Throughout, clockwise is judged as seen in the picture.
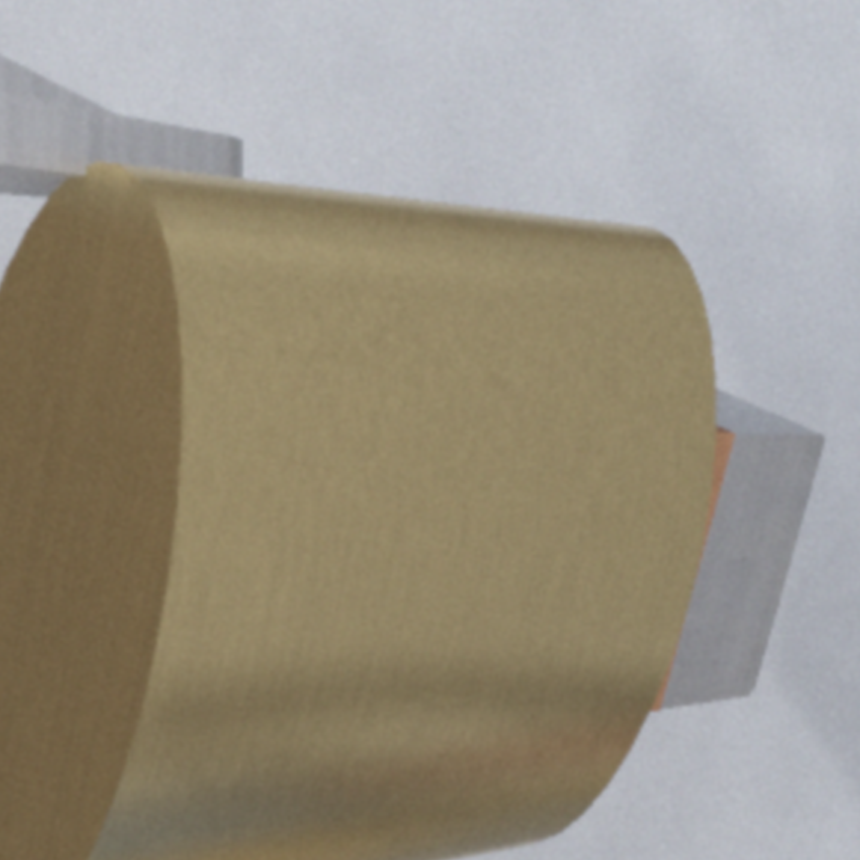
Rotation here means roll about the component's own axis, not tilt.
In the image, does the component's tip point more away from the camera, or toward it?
away
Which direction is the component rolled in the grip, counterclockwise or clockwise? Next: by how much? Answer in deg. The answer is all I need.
clockwise, 19 degrees
